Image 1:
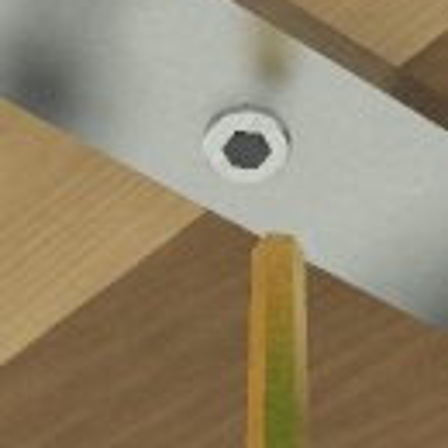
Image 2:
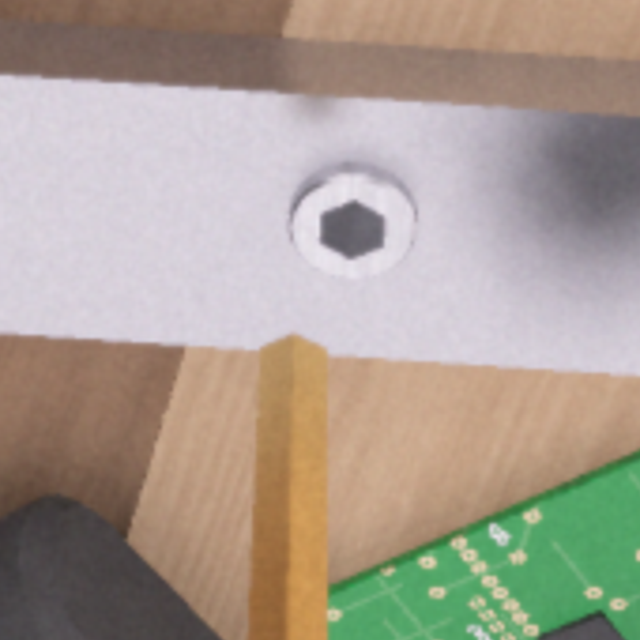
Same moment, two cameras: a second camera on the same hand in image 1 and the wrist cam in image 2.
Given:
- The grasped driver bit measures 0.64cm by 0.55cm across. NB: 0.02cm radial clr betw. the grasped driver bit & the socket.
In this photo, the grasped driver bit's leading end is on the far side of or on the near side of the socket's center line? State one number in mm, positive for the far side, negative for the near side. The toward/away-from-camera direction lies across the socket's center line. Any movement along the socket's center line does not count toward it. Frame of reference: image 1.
2.3
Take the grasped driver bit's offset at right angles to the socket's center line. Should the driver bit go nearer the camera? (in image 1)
Yes
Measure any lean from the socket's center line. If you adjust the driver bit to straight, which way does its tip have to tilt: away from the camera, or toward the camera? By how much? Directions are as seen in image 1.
Toward the camera, 2 degrees
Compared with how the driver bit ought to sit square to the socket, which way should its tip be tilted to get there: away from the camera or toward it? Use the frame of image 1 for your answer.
Toward it
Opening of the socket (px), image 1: (247, 150)
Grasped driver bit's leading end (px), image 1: (278, 249)
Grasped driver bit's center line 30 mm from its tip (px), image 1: (278, 427)
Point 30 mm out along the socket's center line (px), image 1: (246, 303)
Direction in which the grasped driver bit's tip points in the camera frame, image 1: [0.01, -0.55, 0.83]
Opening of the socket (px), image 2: (352, 230)
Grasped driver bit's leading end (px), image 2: (293, 359)
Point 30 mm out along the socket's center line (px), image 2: (342, 462)
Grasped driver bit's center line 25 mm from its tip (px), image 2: (288, 595)
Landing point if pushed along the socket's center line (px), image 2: (303, 230)
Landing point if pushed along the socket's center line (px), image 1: (275, 163)
